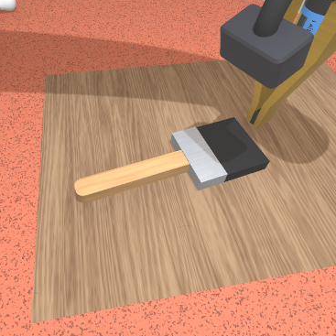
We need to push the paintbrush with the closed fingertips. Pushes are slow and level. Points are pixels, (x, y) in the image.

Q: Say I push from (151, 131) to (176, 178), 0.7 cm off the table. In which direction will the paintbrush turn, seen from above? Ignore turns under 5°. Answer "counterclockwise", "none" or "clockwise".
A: counterclockwise
